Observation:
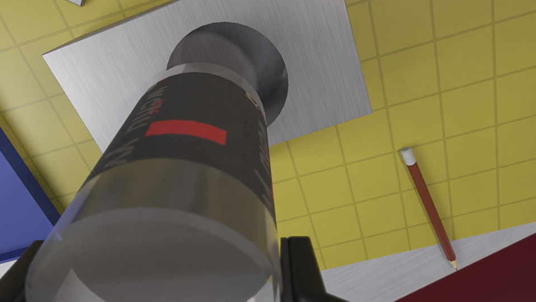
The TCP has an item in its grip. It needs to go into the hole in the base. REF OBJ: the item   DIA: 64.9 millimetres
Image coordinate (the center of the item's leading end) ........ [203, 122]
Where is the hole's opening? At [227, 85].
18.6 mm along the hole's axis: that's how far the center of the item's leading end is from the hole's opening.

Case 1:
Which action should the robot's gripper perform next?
Swing the item's back end 2° to the left, pivoting on its leading end. Shift the item 6.4 mm to the right and 17.0 mm nearer to the camera. Then push it straight in.
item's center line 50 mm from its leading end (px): [191, 173]
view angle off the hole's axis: 19°
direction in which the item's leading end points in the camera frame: [-0.05, -0.47, 0.88]
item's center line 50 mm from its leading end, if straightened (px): [187, 171]
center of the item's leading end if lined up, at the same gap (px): [224, 96]
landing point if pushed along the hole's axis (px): [207, 109]
